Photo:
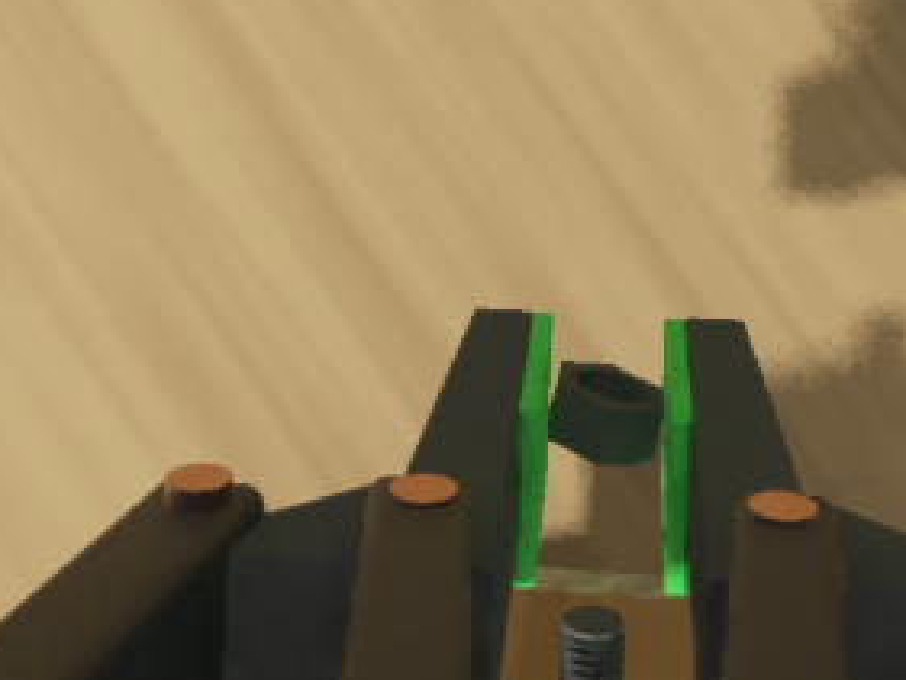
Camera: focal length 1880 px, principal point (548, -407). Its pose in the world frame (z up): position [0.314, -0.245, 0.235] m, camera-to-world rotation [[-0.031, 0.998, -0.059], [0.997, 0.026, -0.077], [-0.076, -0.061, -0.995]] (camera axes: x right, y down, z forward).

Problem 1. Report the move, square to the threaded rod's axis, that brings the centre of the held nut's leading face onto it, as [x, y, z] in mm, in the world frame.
[0.0, 0.0, -0.2]

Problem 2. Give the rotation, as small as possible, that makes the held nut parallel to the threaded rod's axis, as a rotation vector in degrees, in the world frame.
[0, 0, 13]

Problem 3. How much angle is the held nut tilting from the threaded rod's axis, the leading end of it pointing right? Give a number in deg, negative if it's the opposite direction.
-13

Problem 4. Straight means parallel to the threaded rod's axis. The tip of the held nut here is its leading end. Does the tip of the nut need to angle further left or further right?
Further right
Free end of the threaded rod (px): (593, 619)
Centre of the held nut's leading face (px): (598, 441)
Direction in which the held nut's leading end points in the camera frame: [-0.25, 0.97, -0.04]
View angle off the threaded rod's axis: 65°
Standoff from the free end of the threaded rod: 16 mm
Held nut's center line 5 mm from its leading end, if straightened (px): (599, 385)
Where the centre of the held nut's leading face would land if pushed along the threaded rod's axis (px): (593, 620)
